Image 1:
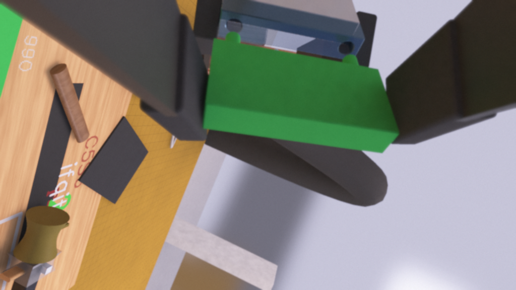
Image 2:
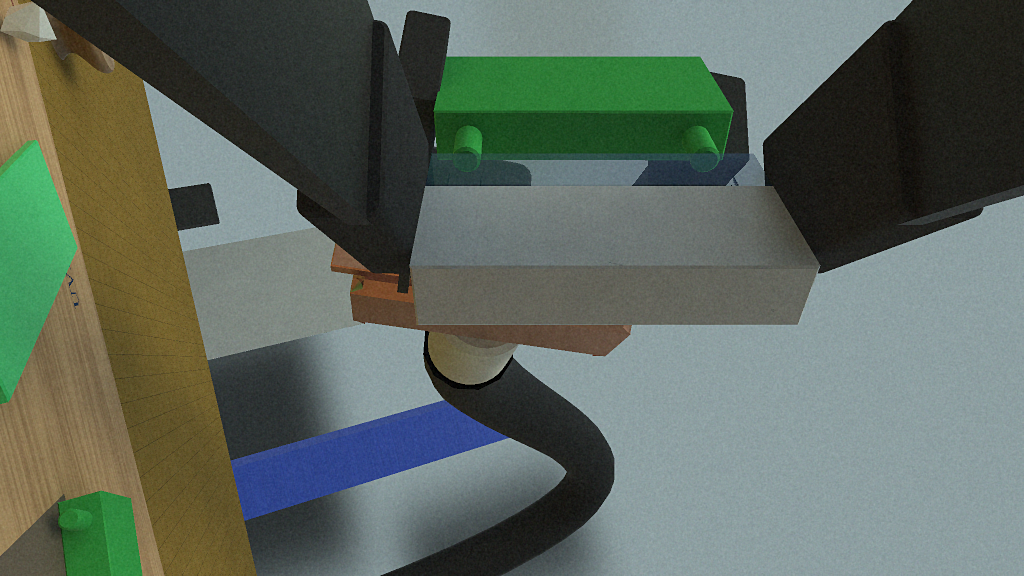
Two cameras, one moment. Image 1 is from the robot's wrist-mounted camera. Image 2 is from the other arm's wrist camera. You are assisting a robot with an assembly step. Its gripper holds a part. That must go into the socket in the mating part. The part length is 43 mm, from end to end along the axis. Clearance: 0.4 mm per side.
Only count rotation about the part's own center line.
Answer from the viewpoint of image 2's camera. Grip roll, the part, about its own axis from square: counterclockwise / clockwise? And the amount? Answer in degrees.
counterclockwise, 12 degrees
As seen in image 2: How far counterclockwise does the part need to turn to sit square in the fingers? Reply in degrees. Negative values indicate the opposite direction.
-12
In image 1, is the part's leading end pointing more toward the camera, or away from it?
away
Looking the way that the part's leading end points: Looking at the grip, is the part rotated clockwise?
yes
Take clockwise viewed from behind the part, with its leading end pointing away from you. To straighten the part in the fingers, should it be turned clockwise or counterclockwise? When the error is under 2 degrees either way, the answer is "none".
counterclockwise
